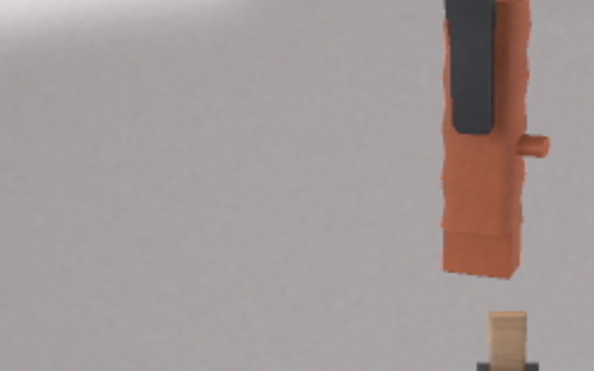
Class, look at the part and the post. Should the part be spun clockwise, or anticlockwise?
anticlockwise
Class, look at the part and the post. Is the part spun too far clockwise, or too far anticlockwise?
clockwise
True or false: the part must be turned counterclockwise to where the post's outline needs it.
True
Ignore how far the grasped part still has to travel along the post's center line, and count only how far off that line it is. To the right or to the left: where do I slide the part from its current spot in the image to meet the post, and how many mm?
To the right, 6.0 mm
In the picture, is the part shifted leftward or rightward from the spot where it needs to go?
It's shifted leftward.
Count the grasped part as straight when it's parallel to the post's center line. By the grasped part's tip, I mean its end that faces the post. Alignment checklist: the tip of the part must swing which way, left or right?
right
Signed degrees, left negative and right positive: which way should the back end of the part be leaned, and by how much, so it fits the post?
-2°
